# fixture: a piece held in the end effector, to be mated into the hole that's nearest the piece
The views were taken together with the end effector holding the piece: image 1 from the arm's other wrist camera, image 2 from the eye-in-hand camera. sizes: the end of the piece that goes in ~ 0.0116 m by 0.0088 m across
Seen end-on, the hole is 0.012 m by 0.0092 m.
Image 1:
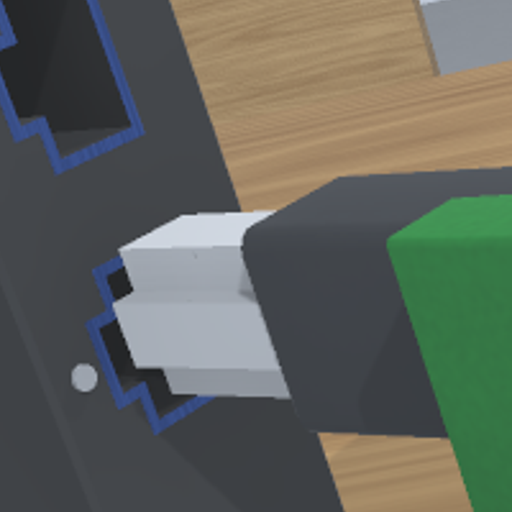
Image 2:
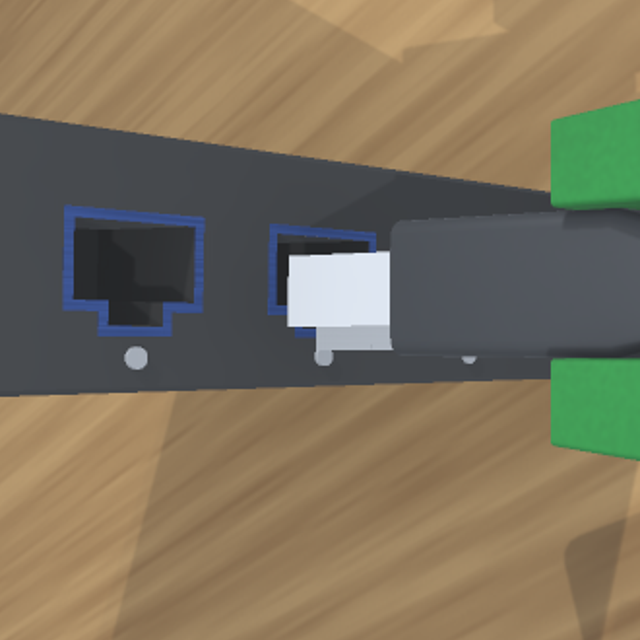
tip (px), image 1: [175, 304]
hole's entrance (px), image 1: [165, 329]
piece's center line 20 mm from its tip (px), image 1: [375, 303]
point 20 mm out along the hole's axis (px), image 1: [352, 332]
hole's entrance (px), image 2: [324, 272]
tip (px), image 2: [334, 293]
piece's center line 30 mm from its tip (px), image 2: [575, 287]
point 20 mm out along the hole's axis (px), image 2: [470, 271]
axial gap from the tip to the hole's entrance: 5.1 mm
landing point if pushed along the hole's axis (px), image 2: [298, 293]
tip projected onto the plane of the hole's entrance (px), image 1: [130, 304]
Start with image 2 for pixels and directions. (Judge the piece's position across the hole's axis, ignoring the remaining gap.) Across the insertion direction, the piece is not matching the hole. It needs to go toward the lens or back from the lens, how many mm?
Back from the lens, 3.2 mm.
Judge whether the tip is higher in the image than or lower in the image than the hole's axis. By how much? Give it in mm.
lower, 2.1 mm
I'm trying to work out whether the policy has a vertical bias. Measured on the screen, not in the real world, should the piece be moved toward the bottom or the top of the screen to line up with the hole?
Top
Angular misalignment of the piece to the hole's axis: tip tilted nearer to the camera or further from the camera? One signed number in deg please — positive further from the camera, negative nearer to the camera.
0
